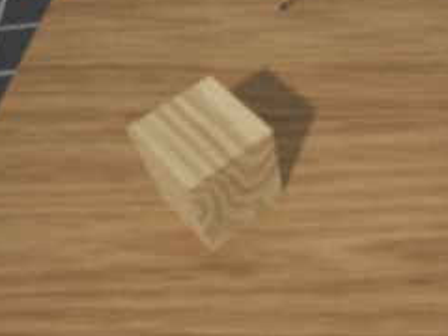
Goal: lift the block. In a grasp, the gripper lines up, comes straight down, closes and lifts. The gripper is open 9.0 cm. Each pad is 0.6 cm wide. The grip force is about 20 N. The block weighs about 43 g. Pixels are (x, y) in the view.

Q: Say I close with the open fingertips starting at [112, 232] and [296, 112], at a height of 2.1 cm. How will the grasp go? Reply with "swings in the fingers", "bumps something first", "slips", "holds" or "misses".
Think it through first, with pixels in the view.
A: Way in: clear.
The fingers overlap it by 2.7 cm from their tips.
Width at the pads: 3.8 cm
Once gripped, the pads press on it head-on.
Weight: about 43 g
Center of mass: [211, 164], 0.2 cm horizontally from the middle of where it's gripped
The pads can hold that.
Answer: holds
